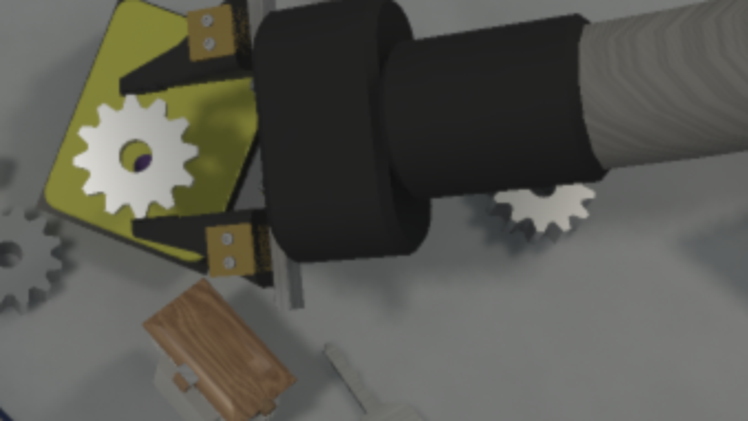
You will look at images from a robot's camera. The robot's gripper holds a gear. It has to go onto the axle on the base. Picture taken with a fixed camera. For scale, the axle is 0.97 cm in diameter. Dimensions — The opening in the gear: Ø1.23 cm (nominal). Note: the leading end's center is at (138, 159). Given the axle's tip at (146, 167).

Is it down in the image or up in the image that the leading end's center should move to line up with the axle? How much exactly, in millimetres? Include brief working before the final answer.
Leading end at (138, 159), axle at (146, 167)
Gap along the axis ≈ 4.2 mm
Pushed straight on, it lands at (139, 159)
Its miss has a component of 7.2 px up in the image
Scale that way ≈ 2.67 px/mm
Offset = 7.2 / 2.67 = 2.7 mm
Answer: 2.7 mm down
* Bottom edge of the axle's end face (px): (146, 179)
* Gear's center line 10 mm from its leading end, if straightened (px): (136, 157)
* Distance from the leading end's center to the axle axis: 3.7 mm
